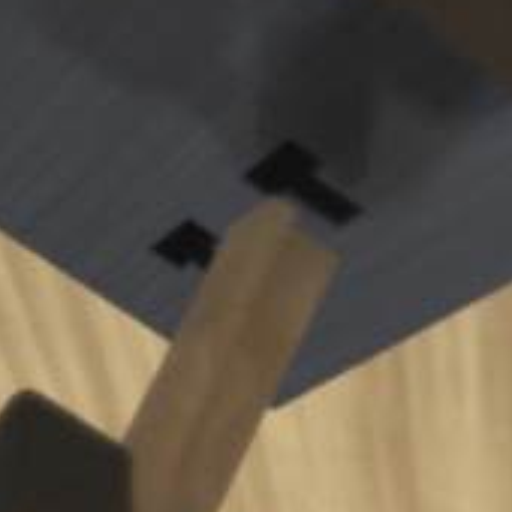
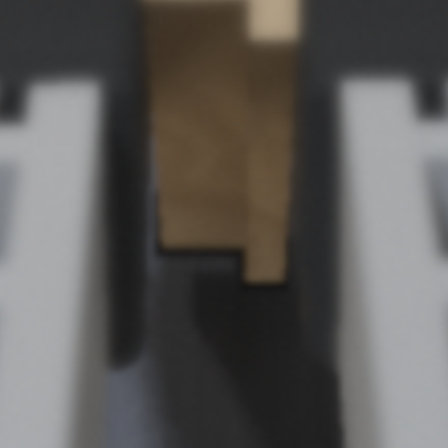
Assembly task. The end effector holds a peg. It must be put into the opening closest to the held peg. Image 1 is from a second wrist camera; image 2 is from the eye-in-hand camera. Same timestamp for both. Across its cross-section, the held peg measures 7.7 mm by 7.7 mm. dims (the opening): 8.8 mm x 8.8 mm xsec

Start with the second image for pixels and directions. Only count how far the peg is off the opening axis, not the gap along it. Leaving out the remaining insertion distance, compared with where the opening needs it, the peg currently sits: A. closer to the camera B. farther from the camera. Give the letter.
A
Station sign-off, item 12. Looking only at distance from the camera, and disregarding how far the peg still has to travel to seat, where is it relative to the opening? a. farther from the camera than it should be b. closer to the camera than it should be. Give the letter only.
b
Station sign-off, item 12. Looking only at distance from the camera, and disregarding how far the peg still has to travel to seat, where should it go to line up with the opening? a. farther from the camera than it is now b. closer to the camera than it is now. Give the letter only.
a
